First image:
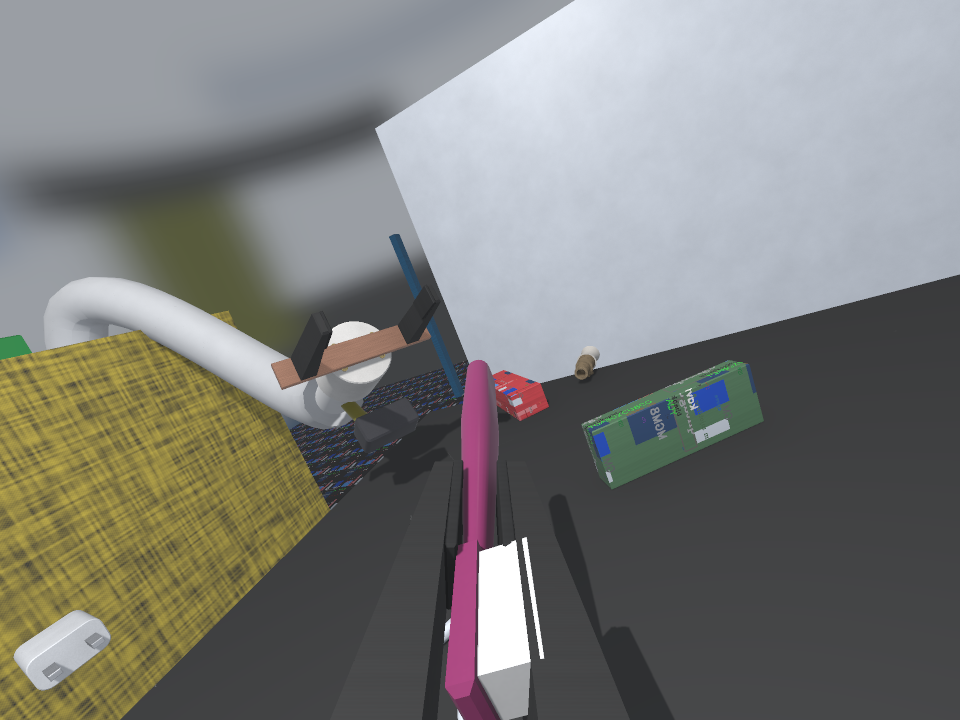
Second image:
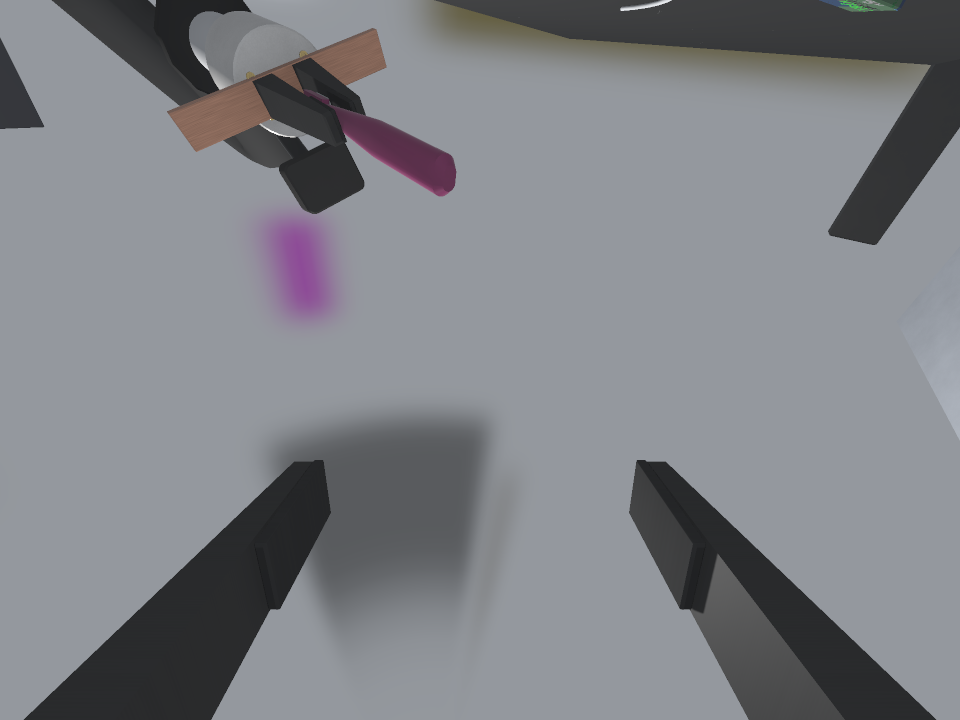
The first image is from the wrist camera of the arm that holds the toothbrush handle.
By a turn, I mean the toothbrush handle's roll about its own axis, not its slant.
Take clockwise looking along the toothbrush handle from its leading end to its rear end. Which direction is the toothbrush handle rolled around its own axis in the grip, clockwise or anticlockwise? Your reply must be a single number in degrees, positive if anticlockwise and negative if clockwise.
-21
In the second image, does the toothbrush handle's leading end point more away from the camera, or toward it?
Toward
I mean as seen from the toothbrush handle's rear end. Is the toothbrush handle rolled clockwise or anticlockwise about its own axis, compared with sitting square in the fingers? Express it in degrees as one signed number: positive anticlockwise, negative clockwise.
21
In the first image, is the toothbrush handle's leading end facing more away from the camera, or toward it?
Away
